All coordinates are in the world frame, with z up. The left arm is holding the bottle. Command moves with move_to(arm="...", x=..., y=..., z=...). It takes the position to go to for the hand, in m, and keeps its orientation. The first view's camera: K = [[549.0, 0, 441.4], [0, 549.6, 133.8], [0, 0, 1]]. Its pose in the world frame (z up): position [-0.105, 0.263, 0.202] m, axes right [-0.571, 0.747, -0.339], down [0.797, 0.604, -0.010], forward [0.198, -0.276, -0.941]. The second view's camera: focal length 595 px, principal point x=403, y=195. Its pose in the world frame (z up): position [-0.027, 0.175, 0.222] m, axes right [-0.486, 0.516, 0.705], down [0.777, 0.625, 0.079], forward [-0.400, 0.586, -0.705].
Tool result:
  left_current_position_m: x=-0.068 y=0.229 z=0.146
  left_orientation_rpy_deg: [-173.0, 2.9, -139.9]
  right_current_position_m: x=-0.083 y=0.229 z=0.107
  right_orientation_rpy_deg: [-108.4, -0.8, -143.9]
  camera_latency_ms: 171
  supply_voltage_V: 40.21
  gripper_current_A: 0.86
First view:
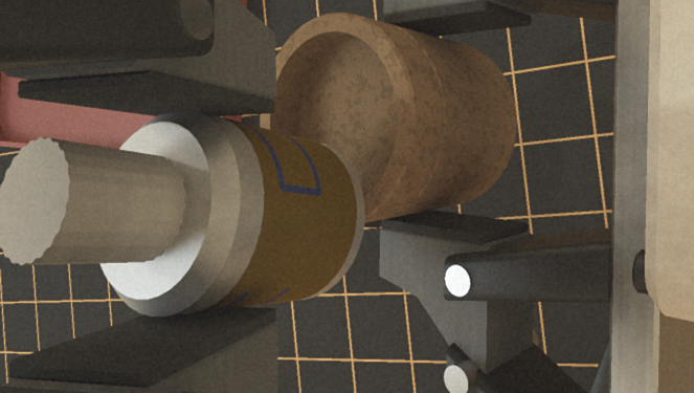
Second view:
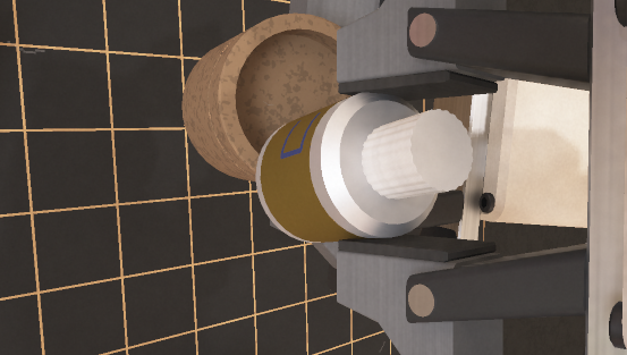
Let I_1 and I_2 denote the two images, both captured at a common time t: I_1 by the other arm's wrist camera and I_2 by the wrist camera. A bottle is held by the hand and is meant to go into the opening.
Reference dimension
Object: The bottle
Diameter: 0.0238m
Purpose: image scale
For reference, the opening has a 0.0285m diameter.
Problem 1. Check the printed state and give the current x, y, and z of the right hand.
x=-0.083 y=0.229 z=0.107

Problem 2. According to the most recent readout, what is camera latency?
171 ms

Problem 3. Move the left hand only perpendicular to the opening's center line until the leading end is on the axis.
move_to(arm="left", x=-0.080, y=0.220, z=0.146)
